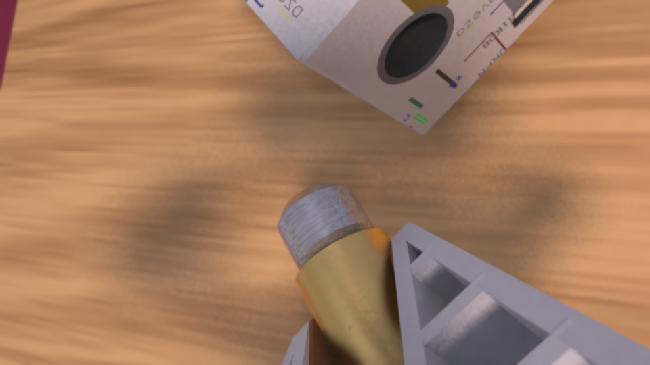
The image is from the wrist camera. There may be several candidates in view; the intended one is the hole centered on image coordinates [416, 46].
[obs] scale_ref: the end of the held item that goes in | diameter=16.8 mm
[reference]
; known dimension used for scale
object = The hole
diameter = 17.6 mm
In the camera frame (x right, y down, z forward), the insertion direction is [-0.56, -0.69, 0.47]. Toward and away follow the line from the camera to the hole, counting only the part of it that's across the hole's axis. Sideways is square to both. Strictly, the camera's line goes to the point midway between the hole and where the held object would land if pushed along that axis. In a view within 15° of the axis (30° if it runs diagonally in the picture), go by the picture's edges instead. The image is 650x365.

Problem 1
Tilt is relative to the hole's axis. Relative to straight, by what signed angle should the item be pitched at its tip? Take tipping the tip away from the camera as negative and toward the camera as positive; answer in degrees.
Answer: -2°
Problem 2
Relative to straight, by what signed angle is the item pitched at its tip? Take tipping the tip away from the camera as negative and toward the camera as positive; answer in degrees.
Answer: +2°
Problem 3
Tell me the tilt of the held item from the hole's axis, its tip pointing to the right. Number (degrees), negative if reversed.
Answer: 8
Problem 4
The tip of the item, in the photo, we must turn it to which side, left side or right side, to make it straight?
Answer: left
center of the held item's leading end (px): x=309, y=201
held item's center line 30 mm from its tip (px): x=382, y=330
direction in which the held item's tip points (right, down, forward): [-0.46, -0.79, 0.42]
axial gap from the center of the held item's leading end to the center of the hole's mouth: 17.8 mm
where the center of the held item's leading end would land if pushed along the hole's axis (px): x=264, y=142
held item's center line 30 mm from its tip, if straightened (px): x=399, y=316
